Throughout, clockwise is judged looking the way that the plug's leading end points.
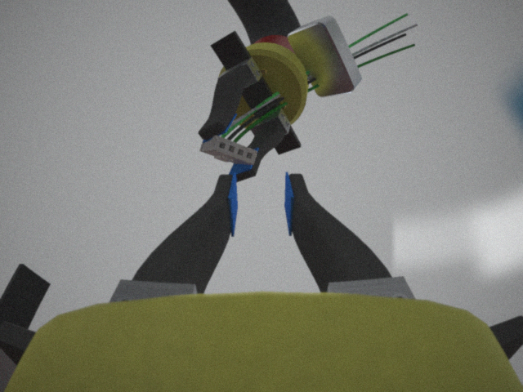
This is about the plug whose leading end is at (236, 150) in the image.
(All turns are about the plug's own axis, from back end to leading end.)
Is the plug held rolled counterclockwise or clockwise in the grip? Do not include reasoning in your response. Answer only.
Clockwise
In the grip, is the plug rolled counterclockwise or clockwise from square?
Clockwise
